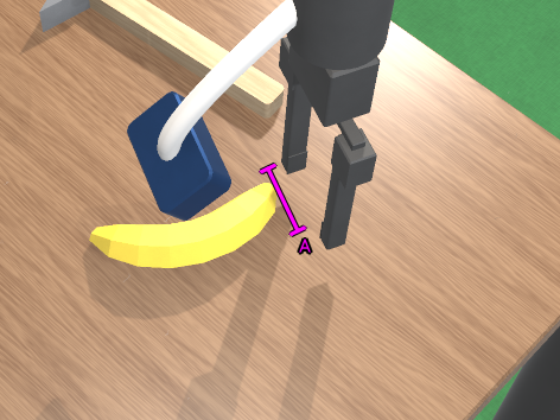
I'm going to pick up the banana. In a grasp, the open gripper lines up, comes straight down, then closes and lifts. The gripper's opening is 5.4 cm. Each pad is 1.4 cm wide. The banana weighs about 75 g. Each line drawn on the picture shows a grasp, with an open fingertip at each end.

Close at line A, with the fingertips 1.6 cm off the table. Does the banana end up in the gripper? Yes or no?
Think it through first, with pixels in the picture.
Open fingertips: (267, 168) and (297, 230)
Way in: clear.
The fingers overlap it by 0.2 cm from their tips.
They meet a corner or a slope.
That's too steep for friction to hold.
Answer: No
